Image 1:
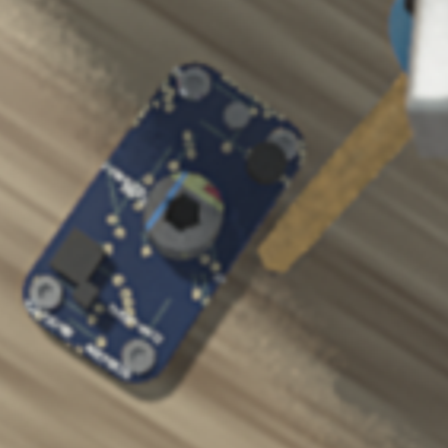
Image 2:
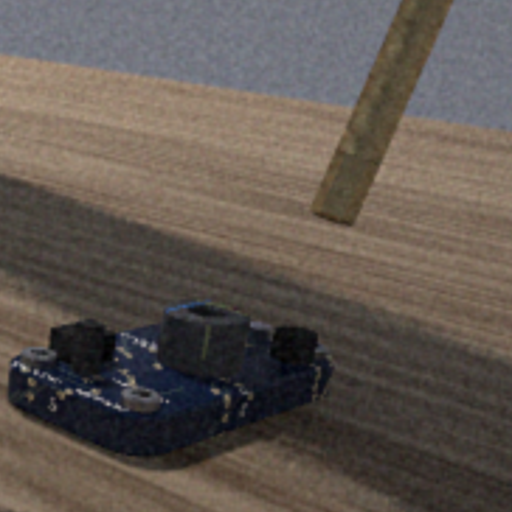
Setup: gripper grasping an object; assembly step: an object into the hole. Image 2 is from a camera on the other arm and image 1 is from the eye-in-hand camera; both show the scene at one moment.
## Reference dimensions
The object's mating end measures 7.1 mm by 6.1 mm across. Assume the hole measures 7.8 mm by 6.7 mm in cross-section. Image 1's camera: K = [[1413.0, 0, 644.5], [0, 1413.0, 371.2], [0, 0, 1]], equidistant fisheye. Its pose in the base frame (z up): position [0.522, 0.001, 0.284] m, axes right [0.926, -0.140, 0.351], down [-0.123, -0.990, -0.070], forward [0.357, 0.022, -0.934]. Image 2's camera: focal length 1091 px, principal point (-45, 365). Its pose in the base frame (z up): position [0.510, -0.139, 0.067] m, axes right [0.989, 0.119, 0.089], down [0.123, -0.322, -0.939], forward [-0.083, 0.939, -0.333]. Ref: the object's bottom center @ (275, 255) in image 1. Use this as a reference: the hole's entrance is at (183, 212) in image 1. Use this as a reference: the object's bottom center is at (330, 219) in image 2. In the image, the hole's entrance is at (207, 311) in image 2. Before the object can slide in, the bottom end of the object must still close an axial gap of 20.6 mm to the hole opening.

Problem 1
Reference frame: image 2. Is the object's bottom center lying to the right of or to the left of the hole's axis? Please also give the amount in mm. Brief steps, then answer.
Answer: Bottom at (330, 219), hole at (207, 311)
Gap along the axis ≈ 20.6 mm
Pushed straight in, it lands at (304, 343)
Its miss has a component of 101.4 px right
Scale that way ≈ 6.13 px/mm
Offset = 101.4 / 6.13 = 16.5 mm
So: right, 16.5 mm

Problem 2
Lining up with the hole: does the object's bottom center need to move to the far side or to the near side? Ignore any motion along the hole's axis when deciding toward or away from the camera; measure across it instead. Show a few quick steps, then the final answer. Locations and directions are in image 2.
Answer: Bottom at (330, 219), hole at (207, 311)
Gap along the axis ≈ 20.6 mm
Pushed straight in, it lands at (304, 343)
Its miss has a component of 15.9 px to the near side
Scale that way ≈ 1.57 px/mm
Offset = 15.9 / 1.57 = 10.1 mm
So: far side

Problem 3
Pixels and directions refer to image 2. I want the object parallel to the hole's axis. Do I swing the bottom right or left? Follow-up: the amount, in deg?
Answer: right, 13°

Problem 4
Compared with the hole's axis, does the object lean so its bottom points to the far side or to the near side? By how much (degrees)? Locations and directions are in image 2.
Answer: near side, 15°
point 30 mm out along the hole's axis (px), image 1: (189, 180)
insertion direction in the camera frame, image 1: [-0.35, 0.07, 0.93]
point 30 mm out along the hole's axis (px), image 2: (237, 139)
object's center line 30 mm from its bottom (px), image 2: (411, 35)
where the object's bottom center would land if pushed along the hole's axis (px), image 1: (265, 271)

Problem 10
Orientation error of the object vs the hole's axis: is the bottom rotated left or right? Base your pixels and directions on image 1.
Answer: left

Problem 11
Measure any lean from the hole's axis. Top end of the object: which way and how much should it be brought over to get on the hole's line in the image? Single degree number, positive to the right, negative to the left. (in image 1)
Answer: -13°
